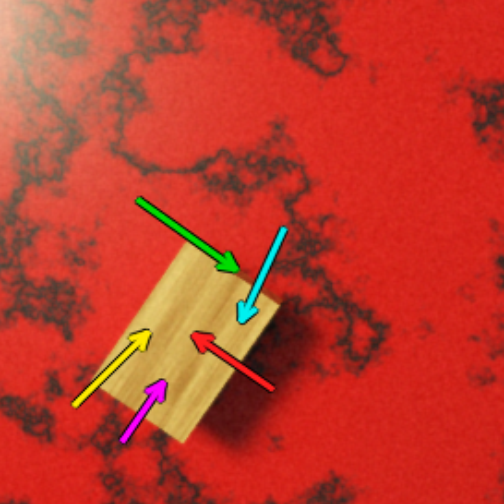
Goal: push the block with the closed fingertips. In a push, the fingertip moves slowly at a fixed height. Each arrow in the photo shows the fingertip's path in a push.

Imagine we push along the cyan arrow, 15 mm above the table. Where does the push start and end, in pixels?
From (283, 229) to (241, 320)

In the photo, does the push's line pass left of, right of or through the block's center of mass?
Right of it

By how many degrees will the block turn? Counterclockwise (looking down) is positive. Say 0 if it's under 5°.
-17
